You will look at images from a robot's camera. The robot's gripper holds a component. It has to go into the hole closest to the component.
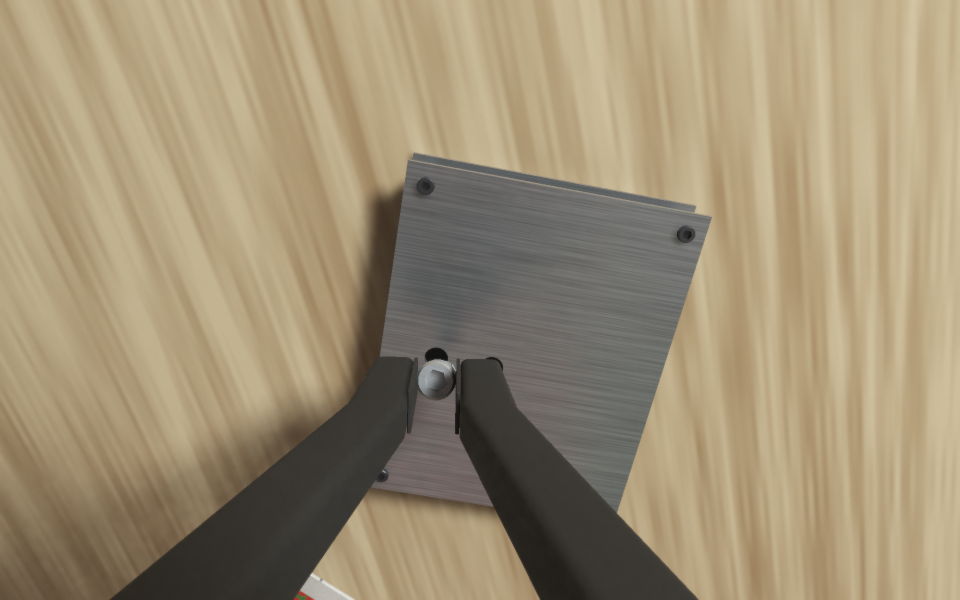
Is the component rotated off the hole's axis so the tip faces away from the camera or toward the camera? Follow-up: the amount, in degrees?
away, 21°
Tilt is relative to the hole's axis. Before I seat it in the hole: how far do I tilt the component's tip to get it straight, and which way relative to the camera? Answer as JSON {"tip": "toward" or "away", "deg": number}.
{"tip": "toward", "deg": 21}
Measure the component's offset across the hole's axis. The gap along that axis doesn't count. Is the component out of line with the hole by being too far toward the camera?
Yes
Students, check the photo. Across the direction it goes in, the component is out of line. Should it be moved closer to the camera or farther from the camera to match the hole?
Farther
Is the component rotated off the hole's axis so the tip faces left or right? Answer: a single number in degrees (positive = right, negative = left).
5
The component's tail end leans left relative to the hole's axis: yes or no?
yes
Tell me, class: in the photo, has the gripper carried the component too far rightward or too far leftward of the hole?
It has carried it too far rightward.
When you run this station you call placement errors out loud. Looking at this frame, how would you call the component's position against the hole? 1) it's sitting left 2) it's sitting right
2
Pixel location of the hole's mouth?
(436, 358)
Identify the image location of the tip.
(444, 371)
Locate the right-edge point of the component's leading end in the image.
(455, 373)
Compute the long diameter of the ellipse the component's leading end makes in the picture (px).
22 px
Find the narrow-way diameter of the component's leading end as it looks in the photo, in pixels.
21 px
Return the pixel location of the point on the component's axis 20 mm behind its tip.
(436, 379)
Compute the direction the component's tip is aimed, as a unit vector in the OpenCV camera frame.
[0.04, 0.02, 1.00]
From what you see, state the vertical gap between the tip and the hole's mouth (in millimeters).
10 mm
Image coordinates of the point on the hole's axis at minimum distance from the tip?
(433, 374)
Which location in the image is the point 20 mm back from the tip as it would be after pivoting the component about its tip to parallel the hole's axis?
(439, 409)
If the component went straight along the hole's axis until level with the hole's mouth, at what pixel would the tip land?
(446, 356)
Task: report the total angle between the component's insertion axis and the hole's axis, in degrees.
22°
